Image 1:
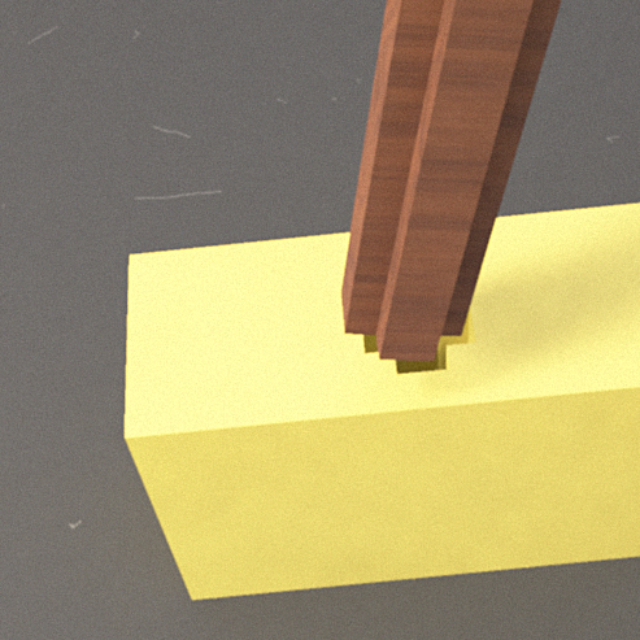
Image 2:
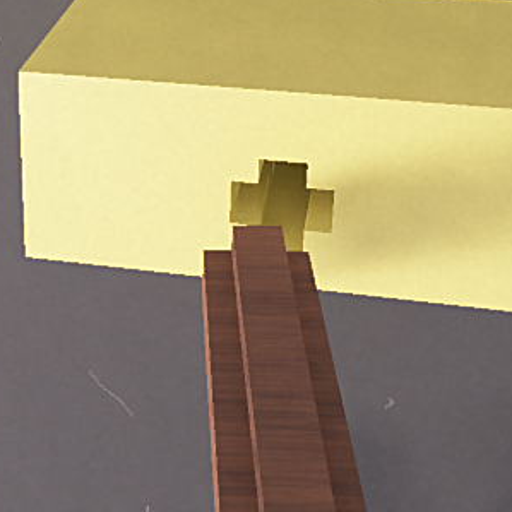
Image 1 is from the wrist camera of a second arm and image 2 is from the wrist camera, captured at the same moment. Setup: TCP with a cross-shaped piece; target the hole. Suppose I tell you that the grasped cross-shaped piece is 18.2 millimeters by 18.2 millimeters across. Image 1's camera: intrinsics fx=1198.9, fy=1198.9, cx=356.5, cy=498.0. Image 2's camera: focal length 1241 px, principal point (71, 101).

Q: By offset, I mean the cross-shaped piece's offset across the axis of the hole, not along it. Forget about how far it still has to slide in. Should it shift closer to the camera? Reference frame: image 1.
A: No
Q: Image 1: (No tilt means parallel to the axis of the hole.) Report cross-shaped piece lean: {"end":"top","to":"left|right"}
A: {"end":"top","to":"right"}
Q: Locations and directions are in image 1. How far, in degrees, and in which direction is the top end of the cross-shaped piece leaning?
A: 10° to the right
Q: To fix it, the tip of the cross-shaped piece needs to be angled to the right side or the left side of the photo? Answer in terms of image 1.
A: It needs to be angled to the right side.
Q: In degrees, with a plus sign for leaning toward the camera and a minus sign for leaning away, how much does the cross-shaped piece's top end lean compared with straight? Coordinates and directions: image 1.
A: -2°
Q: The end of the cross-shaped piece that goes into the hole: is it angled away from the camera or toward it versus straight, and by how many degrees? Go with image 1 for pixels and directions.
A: Toward the camera, 2°
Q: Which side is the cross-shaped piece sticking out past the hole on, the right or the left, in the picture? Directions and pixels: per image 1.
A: left
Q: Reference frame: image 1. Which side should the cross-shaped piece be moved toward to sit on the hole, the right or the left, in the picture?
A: right
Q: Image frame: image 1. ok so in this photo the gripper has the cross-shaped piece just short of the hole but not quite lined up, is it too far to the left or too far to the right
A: too far to the left
